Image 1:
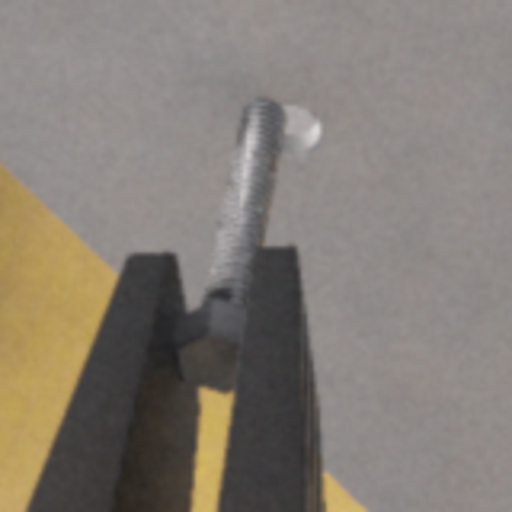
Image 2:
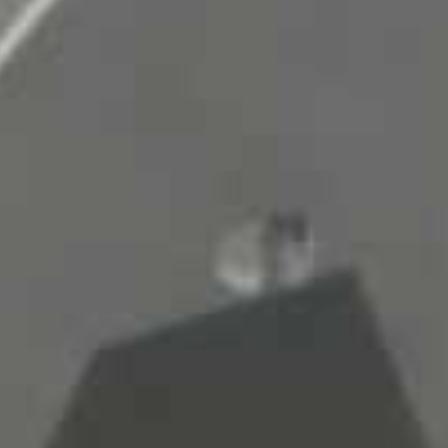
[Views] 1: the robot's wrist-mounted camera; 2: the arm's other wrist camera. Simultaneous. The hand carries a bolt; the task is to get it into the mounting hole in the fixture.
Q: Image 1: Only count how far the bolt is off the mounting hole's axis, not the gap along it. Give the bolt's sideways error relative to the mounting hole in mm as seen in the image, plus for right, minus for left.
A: -1.8 mm

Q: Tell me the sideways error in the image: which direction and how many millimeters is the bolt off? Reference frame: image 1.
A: Left, 1.8 mm

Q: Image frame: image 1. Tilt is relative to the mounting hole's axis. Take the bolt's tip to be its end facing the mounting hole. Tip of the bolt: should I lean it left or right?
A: Left.

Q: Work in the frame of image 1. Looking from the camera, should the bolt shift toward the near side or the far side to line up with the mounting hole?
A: Far side

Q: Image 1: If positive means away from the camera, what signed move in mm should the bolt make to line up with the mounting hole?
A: +2.4 mm

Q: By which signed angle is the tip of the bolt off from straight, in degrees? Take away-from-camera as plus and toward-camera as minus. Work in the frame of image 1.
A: -3°

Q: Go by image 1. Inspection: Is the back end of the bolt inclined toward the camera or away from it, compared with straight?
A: The back end is inclined 3° away from the camera.
